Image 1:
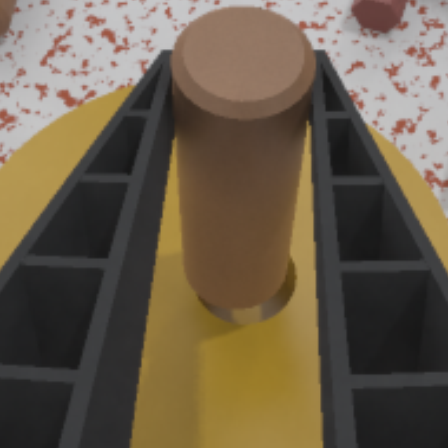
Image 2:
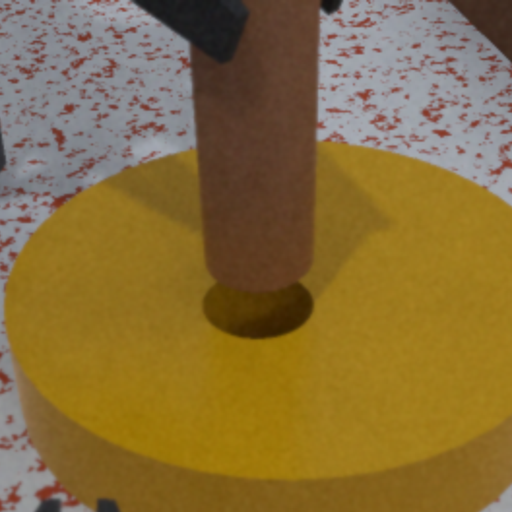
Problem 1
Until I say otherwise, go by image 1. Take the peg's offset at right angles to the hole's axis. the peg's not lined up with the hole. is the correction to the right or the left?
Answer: to the right
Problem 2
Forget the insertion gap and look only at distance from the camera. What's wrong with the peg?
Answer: Too close to the camera.
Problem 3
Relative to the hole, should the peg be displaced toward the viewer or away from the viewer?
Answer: Away from the viewer
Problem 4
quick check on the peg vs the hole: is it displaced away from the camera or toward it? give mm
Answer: toward the camera, 1.3 mm
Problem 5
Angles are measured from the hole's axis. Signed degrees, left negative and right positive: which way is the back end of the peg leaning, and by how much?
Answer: +3°
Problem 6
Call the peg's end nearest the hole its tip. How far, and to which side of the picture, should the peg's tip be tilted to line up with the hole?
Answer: 3° to the right
